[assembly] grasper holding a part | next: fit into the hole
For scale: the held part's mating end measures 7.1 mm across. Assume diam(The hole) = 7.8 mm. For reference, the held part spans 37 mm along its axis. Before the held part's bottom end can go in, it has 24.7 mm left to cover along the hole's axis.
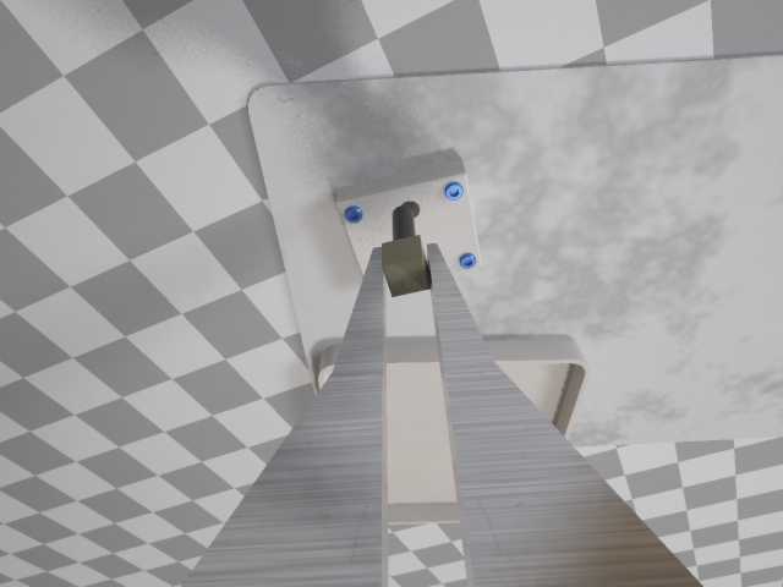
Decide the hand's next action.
Tilt the part's back end 3 degrees farther from the camera, pivoting on its tip. Shift the part 2.6 mm right and 12.4 mm farther from the camera. Then slide it straight in.
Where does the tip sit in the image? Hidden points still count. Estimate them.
[402, 214]
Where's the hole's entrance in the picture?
[409, 210]
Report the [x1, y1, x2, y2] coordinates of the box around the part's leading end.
[394, 206, 411, 222]
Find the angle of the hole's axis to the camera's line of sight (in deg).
29
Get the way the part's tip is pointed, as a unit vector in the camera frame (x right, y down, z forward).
[-0.03, -0.59, 0.81]
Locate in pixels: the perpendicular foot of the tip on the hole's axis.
[412, 245]
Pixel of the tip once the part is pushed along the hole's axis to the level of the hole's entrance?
[400, 180]
